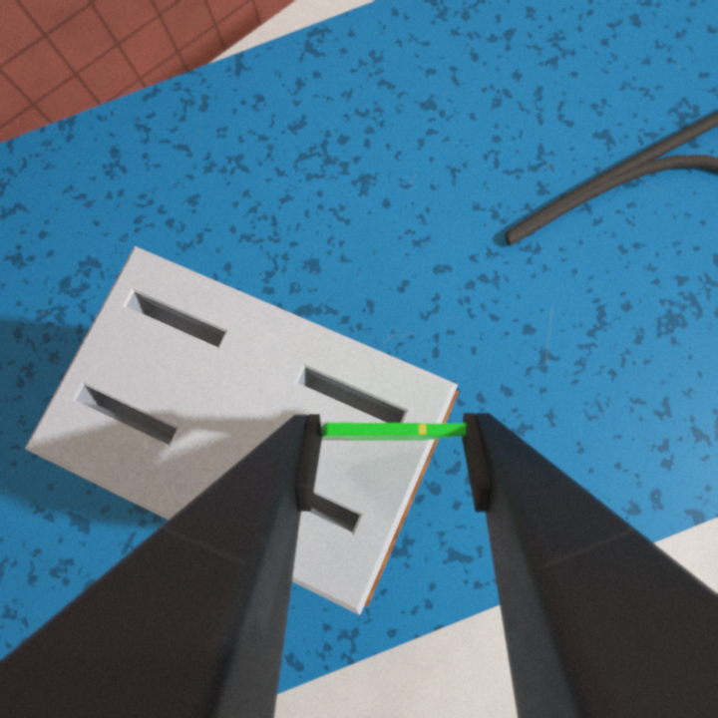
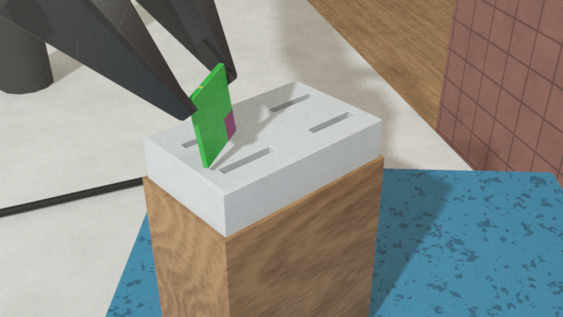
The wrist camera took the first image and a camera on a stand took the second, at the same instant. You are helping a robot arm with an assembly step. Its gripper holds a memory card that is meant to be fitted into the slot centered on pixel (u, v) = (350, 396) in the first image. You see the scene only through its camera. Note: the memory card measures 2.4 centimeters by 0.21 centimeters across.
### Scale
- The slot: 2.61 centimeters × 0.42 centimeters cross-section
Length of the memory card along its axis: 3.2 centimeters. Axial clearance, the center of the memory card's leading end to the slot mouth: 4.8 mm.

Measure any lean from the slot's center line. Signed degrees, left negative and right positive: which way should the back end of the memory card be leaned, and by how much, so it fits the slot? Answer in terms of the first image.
-10.8°
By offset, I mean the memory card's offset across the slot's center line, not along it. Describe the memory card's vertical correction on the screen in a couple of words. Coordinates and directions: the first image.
Move it up
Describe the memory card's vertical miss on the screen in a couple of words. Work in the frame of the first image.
Too far down
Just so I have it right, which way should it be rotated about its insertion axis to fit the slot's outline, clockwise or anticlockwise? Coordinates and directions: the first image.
Clockwise
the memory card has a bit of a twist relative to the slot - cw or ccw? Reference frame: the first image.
ccw
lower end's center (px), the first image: [369, 435]
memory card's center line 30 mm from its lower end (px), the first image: [395, 429]
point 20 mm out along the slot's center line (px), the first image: [343, 383]
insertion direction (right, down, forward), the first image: [0.06, 0.19, 0.98]
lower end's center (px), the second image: [220, 148]
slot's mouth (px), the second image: [247, 158]
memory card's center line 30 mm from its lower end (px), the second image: [206, 85]
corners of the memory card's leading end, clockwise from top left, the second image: [231, 130], [236, 130], [208, 169], [203, 167]
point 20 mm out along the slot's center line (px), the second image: [246, 113]
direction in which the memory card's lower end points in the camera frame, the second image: [0.10, 0.75, 0.65]
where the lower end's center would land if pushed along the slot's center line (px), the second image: [221, 159]
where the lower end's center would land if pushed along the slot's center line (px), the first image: [370, 437]
